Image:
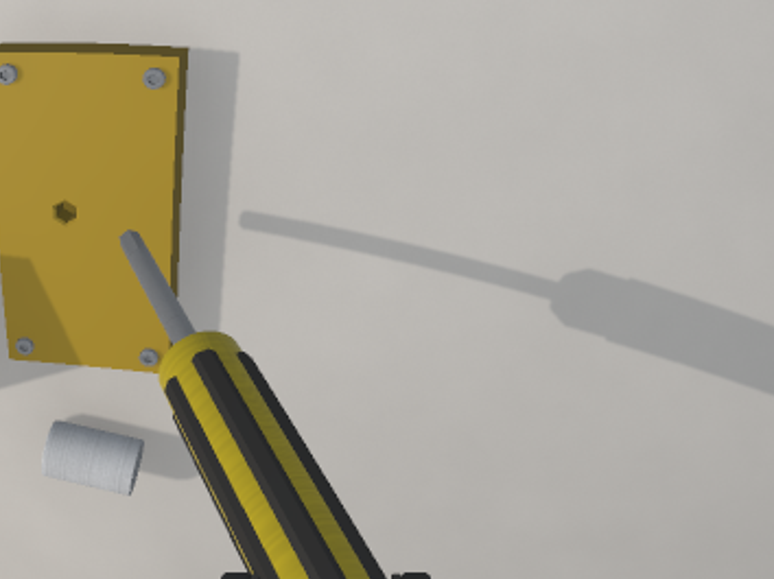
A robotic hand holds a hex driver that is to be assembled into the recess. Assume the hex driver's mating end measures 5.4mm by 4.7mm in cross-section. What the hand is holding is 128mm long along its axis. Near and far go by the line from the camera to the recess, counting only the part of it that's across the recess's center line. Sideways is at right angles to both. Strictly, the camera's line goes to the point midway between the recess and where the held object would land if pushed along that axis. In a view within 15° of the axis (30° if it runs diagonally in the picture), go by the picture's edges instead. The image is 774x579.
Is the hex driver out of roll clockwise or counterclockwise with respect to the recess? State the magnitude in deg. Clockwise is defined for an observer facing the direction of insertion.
Hard to tell from this view: somewhere between 2 deg clockwise and 26 deg counterclockwise. A closer look or another angle would help.
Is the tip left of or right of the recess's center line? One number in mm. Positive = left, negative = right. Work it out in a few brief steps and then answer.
Tip at (129, 238), recess at (65, 213)
Gap along the axis ≈ 10.6 mm
Pushed straight in, it lands at (139, 221)
Its miss has a component of 65.5 px right
Scale that way ≈ 3.85 px/mm
Offset = 65.5 / 3.85 = 17.0 mm
Answer: -17.0
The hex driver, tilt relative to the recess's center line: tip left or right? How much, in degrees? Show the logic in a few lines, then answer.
Tip at (129, 238)
50 mm back along its center line: (190, 349)
If it were straight, that would be at (67, 344)
The difference has a component of 105.6 px right
At about 4.89 px/mm, that's 105.6 / 4.89 = 21.6 mm
Its tail end leans asin(21.6 / 50) = 26° that way, so its tip points left
Answer: Left, 26 deg
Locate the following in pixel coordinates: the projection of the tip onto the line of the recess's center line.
(52, 230)
